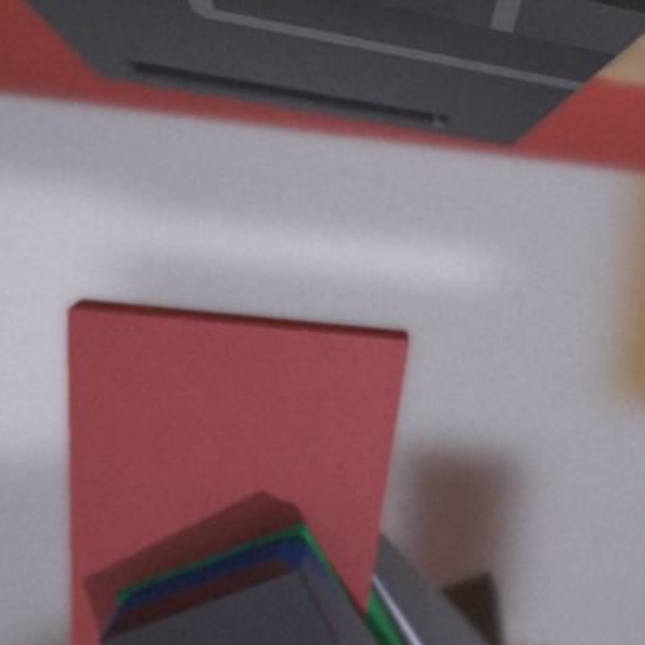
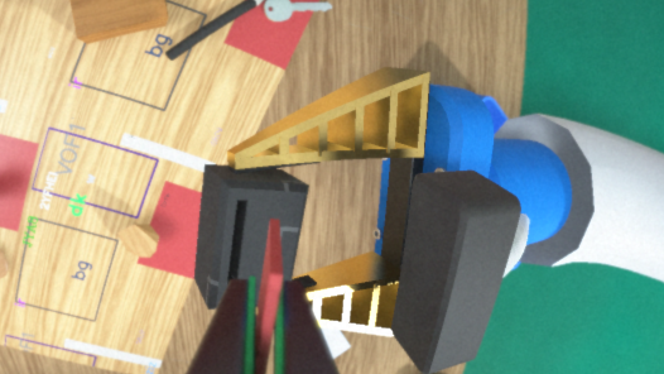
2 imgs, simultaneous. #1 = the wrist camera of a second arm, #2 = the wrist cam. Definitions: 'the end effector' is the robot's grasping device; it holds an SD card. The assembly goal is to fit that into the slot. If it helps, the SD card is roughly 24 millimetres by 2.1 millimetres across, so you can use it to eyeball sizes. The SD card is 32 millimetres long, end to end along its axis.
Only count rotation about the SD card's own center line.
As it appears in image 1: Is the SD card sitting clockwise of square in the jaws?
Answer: No
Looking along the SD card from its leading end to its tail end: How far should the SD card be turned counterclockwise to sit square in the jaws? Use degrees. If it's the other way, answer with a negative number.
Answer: -6
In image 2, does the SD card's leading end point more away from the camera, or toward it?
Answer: Away
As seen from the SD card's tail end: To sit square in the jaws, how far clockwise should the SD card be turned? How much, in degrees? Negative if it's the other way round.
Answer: -6
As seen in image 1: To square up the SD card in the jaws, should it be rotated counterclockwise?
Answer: No
